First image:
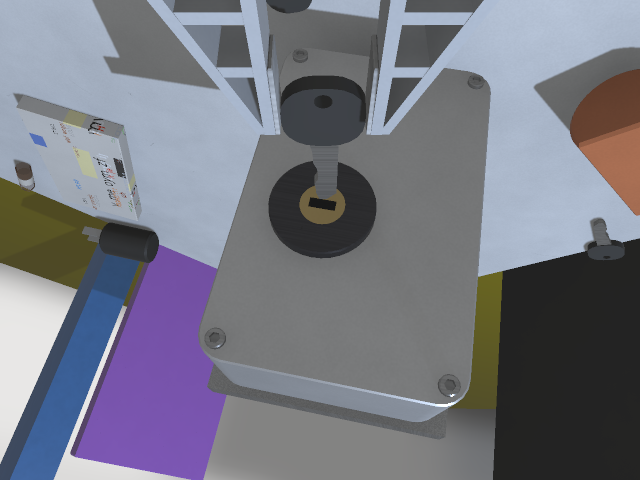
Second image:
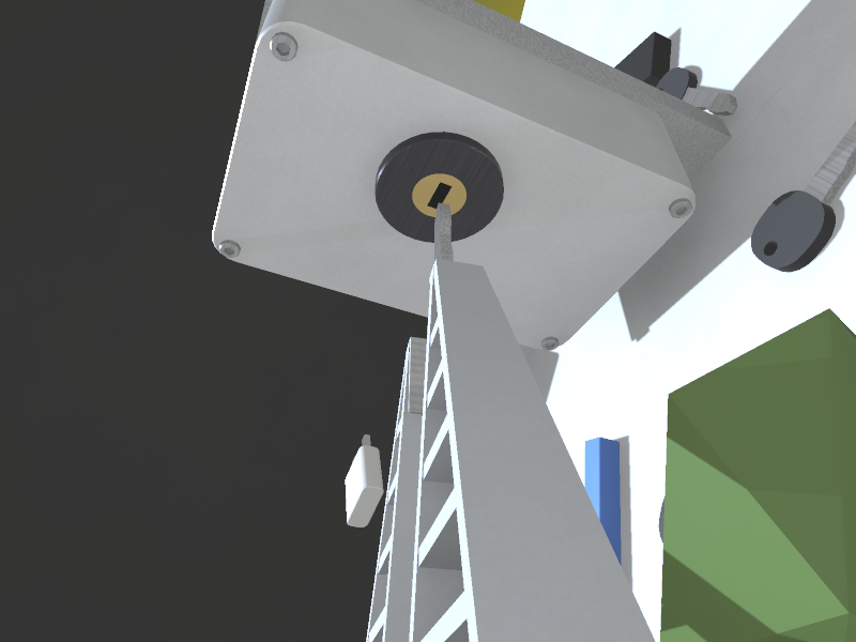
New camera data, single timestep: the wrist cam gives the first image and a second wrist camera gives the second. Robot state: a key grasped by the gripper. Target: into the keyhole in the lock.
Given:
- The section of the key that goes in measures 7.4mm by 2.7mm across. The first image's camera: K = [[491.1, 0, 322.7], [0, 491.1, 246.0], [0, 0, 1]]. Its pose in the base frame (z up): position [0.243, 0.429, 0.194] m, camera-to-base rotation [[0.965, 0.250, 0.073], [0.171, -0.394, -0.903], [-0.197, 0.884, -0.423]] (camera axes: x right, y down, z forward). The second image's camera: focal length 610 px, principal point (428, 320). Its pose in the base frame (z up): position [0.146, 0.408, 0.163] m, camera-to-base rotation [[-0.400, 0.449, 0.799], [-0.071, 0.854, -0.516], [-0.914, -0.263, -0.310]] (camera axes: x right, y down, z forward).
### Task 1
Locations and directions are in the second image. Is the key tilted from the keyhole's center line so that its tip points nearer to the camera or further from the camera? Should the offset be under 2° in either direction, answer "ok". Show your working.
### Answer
If it were straight, the key would be seen about 39° from end-on
It's seen about 39° from end-on
Its back end leans 39 - 39 = 0°
So: ok
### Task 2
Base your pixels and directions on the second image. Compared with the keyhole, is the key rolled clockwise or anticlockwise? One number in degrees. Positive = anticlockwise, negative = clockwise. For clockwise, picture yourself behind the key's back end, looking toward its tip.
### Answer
11
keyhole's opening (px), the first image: (322, 204)
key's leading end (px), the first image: (323, 194)
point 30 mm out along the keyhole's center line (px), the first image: (322, 139)
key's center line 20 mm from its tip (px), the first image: (323, 152)
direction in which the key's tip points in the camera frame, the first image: [0.00, 0.43, 0.90]
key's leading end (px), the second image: (442, 207)
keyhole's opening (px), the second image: (439, 196)
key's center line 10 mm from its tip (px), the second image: (443, 234)
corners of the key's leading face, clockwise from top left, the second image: (438, 202), (449, 204), (447, 211), (436, 209)
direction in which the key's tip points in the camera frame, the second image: [0.00, -0.76, 0.65]
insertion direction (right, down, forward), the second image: [0.00, -0.76, 0.65]
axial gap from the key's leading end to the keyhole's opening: 3.7 mm
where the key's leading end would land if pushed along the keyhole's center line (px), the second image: (442, 197)
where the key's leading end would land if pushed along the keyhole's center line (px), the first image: (323, 201)
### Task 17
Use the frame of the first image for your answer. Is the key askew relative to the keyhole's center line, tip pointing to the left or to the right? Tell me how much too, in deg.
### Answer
0°
